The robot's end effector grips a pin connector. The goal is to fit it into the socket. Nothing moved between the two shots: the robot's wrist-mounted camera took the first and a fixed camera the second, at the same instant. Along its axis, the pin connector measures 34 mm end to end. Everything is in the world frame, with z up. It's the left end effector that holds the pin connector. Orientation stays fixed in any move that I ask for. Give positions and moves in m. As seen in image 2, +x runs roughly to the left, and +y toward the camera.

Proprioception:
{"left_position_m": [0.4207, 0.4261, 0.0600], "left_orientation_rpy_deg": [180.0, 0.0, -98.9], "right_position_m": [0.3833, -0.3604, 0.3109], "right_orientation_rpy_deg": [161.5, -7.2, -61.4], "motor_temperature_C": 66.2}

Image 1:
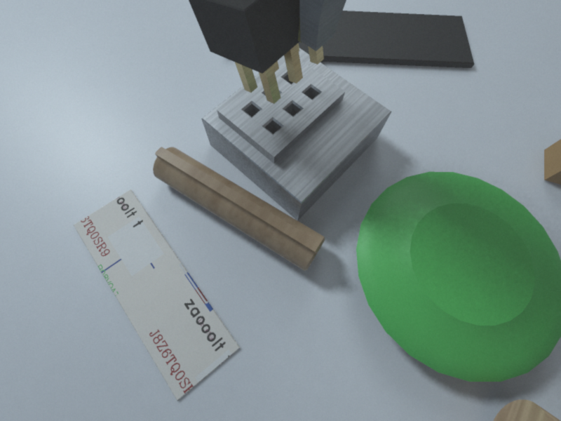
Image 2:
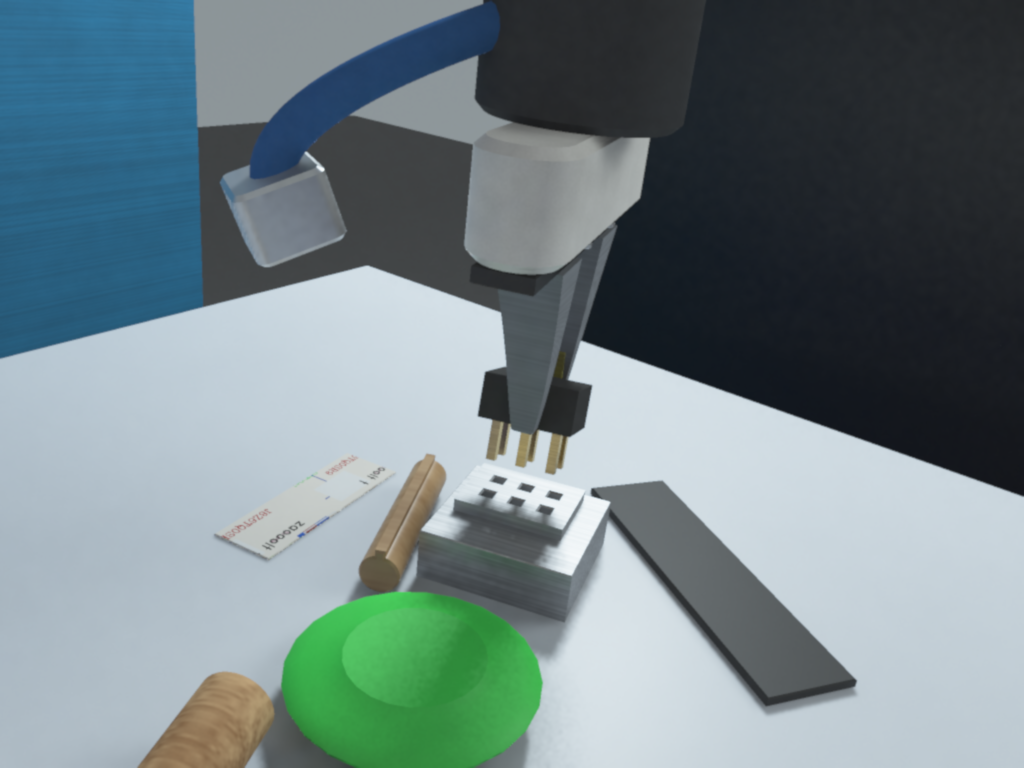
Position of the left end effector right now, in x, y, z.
[0.4207, 0.4261, 0.0600]
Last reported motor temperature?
66.2 C
